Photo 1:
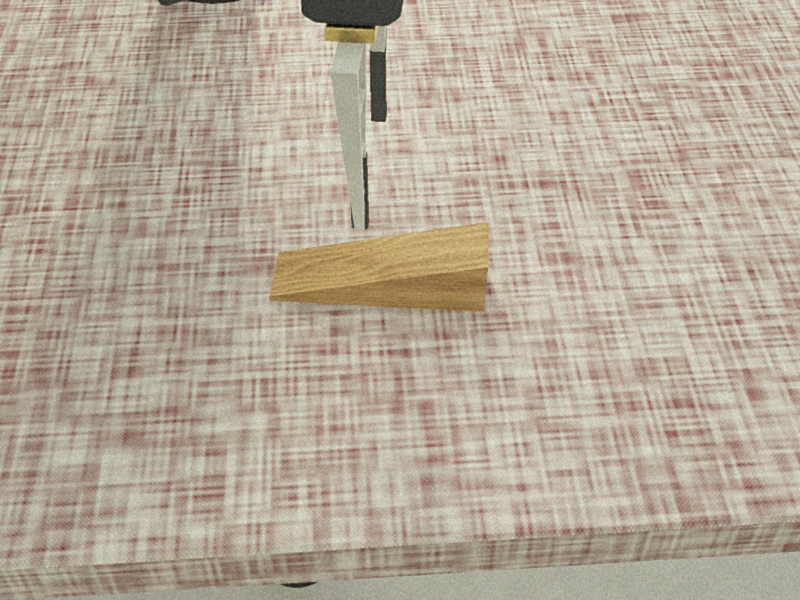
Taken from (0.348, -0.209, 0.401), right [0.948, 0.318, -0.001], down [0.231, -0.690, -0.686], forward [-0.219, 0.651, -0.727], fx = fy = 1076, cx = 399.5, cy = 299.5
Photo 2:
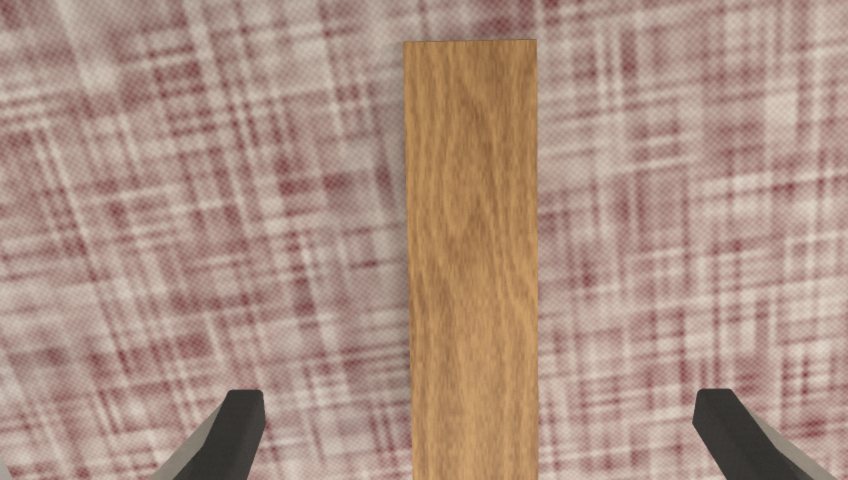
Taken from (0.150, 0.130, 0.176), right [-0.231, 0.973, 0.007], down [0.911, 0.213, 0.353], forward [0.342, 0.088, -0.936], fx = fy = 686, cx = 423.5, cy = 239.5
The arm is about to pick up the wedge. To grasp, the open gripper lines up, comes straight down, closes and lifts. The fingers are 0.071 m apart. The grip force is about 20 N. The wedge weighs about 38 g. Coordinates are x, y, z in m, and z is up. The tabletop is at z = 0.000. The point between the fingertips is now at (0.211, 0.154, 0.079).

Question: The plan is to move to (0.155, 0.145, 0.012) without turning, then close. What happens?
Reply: The fingers miss it, and close on air.

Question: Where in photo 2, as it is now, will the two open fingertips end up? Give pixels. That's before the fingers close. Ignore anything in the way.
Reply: (322, 19) and (634, 20)

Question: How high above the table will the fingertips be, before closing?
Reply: 0.012 m

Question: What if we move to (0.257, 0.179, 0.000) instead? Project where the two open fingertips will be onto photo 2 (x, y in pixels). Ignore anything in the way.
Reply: (379, 395) and (616, 395)
